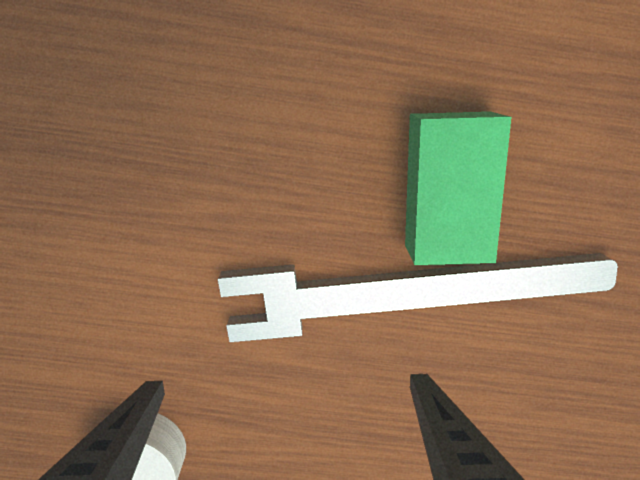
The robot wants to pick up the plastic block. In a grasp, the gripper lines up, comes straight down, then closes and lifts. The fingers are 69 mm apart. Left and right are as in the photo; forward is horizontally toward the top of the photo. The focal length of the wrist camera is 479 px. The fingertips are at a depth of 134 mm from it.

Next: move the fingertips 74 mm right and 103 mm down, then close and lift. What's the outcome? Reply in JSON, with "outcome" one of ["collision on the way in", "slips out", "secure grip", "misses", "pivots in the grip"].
{"outcome": "secure grip"}

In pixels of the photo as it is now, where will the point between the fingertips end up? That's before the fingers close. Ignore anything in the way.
(451, 251)

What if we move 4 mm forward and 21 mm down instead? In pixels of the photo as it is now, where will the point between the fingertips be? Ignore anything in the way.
(290, 330)

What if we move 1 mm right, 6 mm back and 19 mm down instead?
(294, 362)

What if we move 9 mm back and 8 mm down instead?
(289, 392)

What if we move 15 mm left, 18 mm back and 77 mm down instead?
(263, 310)
